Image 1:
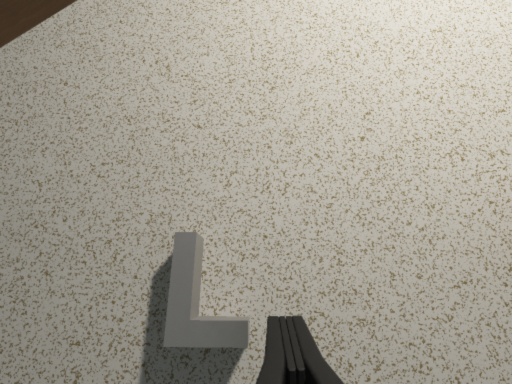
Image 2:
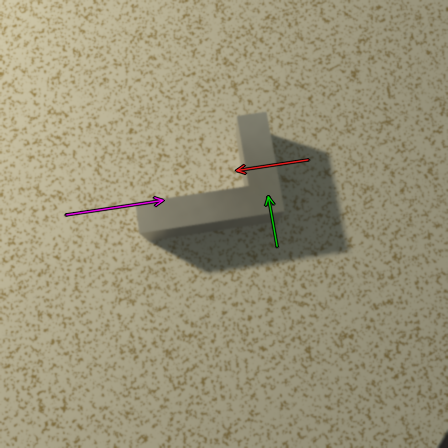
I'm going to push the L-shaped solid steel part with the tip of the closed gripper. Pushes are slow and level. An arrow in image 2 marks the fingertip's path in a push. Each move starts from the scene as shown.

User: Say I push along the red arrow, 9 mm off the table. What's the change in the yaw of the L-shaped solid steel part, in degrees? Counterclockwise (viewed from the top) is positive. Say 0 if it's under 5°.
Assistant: 14

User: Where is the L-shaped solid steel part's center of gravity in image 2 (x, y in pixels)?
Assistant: (226, 193)

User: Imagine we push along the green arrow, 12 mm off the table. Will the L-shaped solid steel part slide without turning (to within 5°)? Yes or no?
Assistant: No
